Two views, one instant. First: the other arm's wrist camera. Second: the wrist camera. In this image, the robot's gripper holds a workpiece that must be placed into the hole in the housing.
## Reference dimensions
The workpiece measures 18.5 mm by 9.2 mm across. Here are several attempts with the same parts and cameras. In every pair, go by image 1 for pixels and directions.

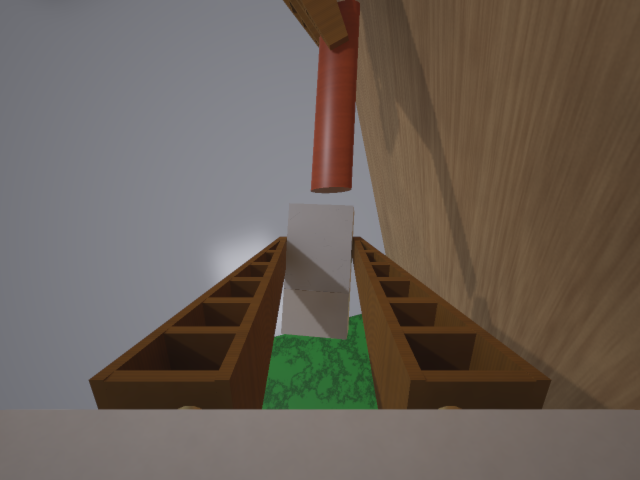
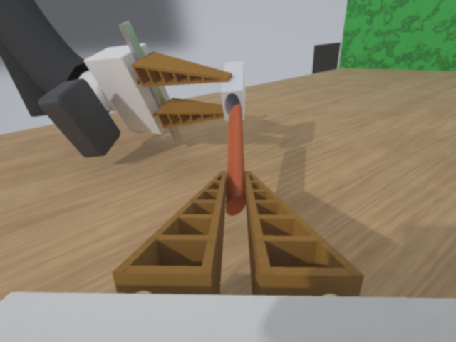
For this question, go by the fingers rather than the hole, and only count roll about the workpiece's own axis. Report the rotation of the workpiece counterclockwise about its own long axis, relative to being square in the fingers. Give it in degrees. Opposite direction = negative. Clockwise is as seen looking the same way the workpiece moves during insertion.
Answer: -16

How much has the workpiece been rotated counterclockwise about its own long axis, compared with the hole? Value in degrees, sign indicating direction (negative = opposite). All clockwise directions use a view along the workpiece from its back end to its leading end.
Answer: -21

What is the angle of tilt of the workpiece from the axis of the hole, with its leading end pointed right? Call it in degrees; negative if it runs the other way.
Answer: 0

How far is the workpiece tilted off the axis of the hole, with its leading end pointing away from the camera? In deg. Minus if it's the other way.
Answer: -3

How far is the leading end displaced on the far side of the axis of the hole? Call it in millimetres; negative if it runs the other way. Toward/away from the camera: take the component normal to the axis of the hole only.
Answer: 2

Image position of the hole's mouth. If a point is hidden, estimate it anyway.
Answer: (323, 207)

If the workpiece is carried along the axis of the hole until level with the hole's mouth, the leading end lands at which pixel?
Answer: (329, 208)

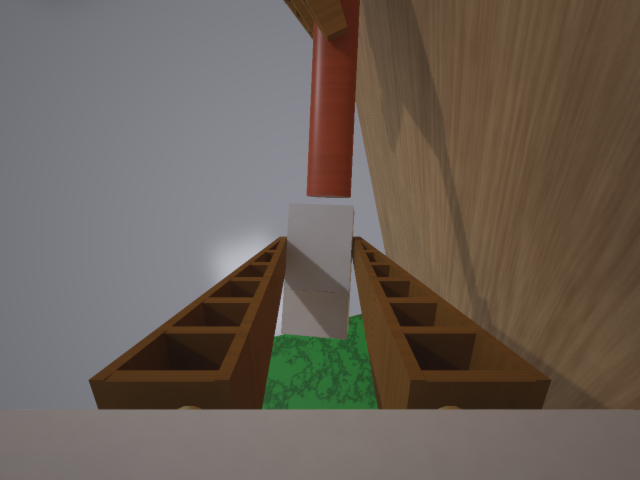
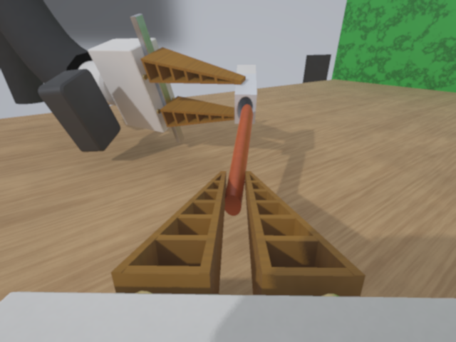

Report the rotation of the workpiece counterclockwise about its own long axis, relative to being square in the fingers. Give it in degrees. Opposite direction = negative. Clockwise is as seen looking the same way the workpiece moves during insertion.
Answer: 0

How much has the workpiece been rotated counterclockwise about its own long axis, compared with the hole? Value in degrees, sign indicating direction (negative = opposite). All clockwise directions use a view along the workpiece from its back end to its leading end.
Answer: 0

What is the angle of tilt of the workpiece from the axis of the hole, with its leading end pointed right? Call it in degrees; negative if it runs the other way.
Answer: 1

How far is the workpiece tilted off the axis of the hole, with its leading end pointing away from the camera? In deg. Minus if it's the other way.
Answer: 5

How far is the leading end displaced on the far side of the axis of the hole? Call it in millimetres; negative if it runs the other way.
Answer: 1

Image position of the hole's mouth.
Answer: (323, 207)

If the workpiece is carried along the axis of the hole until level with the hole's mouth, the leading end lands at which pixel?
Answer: (327, 208)

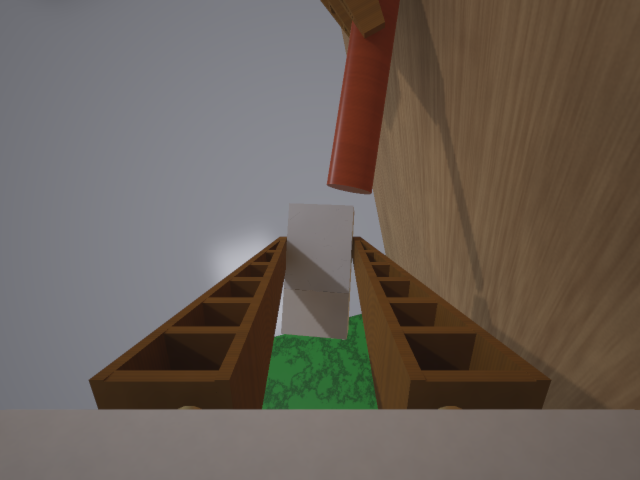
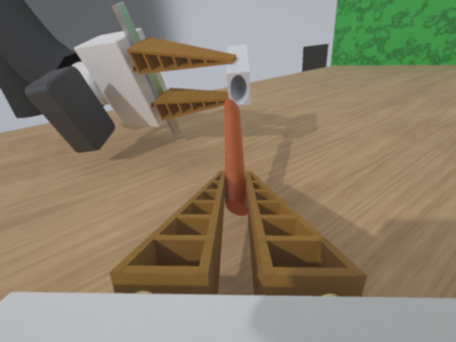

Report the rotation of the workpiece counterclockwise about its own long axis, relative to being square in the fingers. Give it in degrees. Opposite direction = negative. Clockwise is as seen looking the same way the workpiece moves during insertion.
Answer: 26

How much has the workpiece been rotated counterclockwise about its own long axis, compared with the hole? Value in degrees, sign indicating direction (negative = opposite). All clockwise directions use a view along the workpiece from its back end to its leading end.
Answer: 21

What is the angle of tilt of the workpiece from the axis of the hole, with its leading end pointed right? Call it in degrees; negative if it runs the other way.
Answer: -5

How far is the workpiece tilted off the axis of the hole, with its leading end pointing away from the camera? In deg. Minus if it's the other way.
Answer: -1

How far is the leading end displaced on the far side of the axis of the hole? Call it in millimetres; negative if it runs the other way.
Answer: -6

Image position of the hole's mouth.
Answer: (323, 207)

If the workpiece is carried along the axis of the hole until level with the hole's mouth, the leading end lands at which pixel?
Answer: (348, 206)

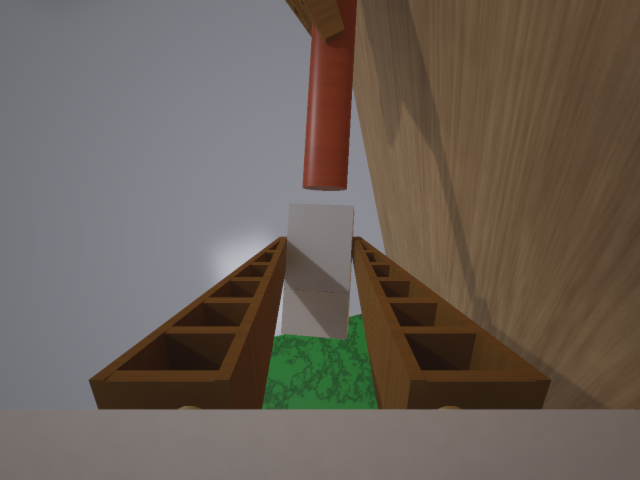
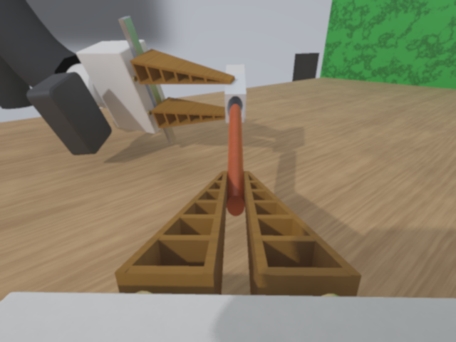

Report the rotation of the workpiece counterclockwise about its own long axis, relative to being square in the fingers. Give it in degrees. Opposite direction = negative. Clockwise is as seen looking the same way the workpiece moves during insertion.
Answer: 0

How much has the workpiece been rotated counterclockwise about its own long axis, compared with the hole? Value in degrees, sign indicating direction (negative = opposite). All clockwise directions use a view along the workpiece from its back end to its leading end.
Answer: 0

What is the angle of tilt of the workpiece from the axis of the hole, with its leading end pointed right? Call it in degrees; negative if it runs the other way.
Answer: 0

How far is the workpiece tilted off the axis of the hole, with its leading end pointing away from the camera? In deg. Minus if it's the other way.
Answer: 0

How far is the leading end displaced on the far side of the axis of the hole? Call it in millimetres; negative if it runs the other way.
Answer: 0

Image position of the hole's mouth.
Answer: (323, 207)

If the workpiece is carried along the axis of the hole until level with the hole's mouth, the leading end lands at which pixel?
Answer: (323, 207)

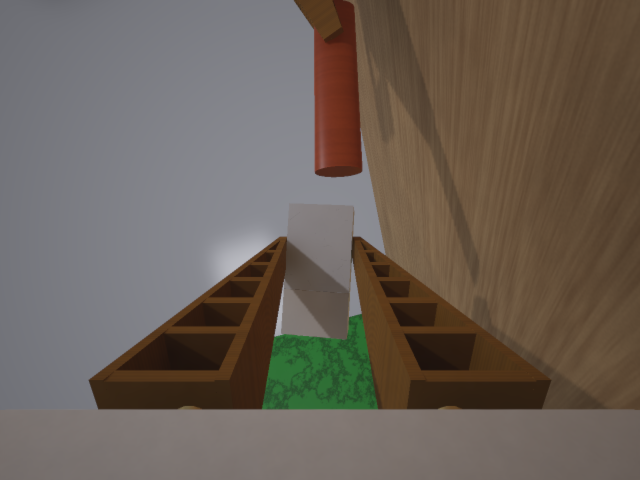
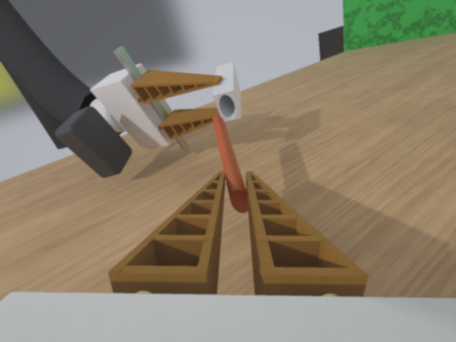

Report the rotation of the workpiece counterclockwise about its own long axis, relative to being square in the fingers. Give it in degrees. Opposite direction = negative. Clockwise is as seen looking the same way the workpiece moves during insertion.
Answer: 17

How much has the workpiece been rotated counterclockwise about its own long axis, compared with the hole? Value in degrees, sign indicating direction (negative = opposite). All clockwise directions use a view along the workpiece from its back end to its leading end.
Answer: 2

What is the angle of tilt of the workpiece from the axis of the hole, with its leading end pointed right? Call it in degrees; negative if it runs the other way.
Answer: 4

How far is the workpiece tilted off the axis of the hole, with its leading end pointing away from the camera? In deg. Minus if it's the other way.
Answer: -12

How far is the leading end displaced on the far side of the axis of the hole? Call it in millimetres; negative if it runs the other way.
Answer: -8

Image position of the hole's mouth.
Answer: (323, 207)

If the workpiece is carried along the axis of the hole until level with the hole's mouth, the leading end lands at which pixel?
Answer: (336, 205)
